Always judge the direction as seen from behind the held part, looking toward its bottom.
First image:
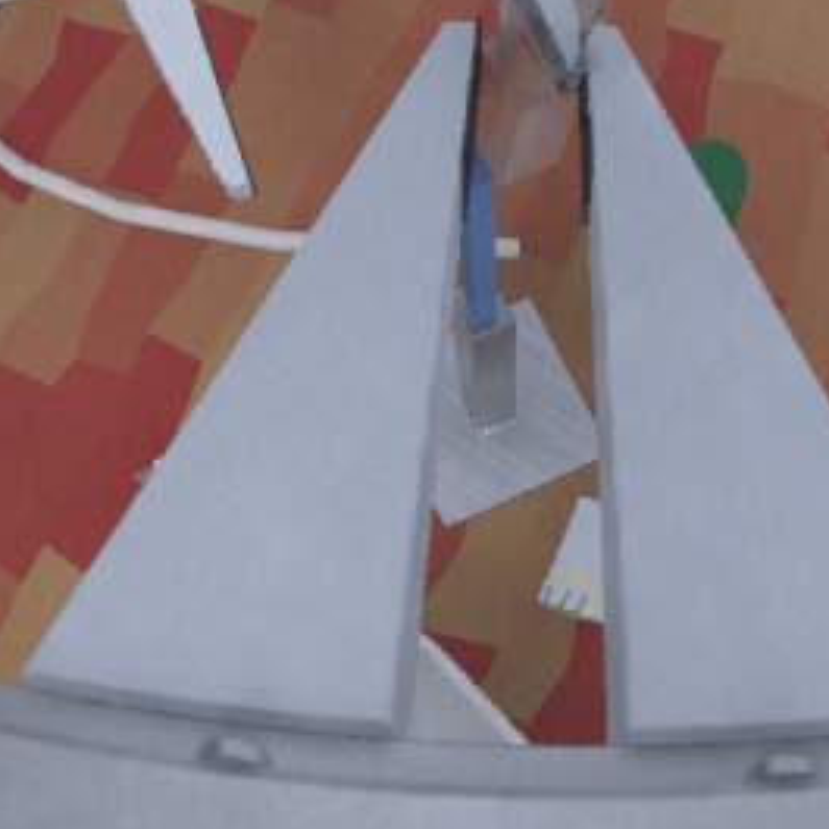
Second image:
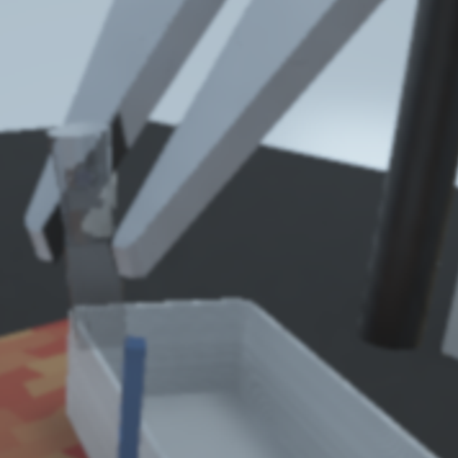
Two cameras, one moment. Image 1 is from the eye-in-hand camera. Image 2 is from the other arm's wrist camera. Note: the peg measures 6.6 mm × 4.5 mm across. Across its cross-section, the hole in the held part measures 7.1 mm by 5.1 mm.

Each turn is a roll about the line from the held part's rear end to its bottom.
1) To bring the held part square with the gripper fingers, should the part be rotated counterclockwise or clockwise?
clockwise
